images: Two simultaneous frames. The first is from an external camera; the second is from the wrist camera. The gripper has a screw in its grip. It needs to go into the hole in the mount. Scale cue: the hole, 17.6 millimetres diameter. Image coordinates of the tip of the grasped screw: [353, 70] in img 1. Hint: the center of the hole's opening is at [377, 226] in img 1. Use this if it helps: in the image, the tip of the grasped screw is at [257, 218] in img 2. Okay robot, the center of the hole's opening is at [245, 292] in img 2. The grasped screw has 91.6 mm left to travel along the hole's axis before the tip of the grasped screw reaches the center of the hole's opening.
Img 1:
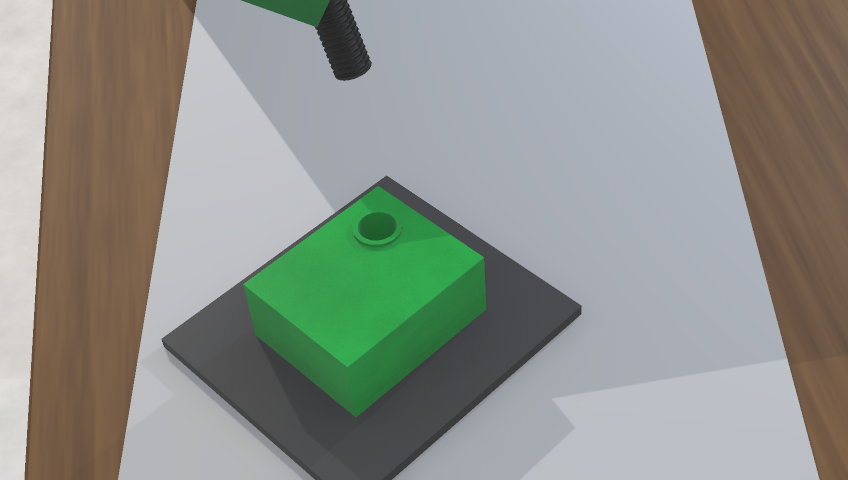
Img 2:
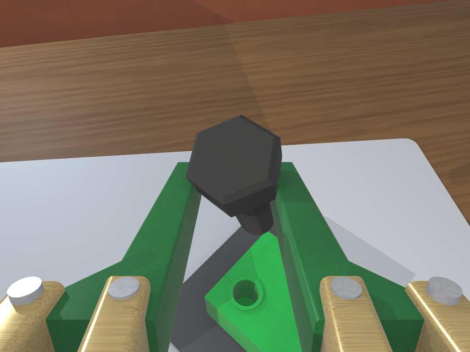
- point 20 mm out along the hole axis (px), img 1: [373, 194]
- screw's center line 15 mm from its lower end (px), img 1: [340, 37]
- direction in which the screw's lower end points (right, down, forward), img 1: [0.31, 0.78, 0.54]
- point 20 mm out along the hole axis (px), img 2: [246, 280]
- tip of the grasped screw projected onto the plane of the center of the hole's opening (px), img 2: [250, 294]
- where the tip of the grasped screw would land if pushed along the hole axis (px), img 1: [374, 230]

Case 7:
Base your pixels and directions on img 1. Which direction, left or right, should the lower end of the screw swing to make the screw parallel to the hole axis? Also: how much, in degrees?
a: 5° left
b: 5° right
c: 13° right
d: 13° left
d

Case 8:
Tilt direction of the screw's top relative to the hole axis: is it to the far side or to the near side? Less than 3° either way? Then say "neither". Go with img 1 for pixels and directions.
far side

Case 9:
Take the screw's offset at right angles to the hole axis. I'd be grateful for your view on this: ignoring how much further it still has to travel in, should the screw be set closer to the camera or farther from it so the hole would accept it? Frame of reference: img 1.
farther

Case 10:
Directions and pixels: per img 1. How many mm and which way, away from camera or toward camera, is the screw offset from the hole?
2.4 mm toward the camera.

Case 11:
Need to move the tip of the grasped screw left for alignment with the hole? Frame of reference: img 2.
yes

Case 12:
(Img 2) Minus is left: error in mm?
2.8 mm
